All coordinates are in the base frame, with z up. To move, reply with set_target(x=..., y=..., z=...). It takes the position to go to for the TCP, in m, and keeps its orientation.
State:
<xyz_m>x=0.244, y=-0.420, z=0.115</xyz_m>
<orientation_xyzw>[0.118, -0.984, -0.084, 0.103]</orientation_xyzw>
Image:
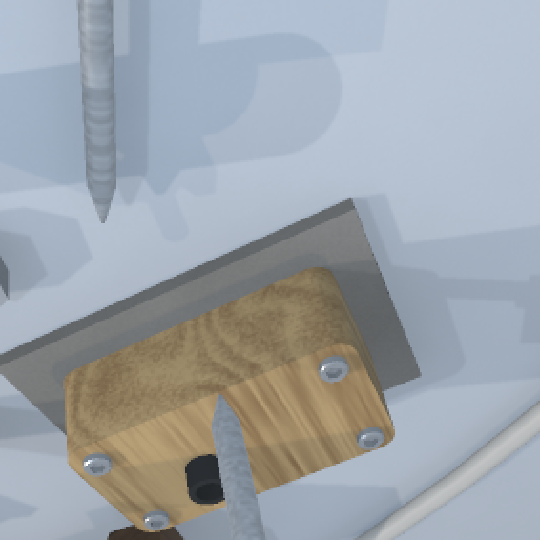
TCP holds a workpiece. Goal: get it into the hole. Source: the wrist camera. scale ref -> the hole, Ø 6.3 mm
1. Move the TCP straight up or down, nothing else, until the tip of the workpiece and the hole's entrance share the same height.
set_target(x=0.244, y=-0.420, z=0.111)
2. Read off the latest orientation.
[0.118, -0.984, -0.084, 0.103]
